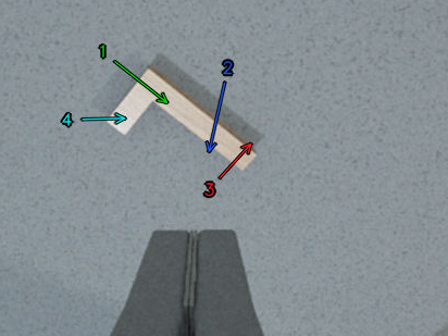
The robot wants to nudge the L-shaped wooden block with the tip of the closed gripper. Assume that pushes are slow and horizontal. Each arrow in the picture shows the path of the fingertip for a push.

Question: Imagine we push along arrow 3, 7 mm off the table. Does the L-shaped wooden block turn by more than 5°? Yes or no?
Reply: Yes
